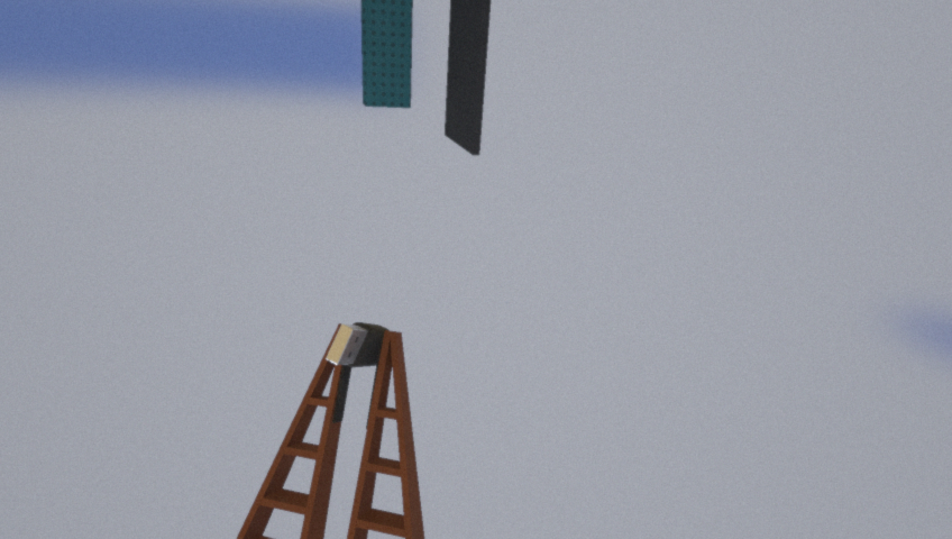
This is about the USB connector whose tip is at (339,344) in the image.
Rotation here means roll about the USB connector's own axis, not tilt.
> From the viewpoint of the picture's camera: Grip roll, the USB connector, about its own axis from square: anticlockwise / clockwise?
Clockwise
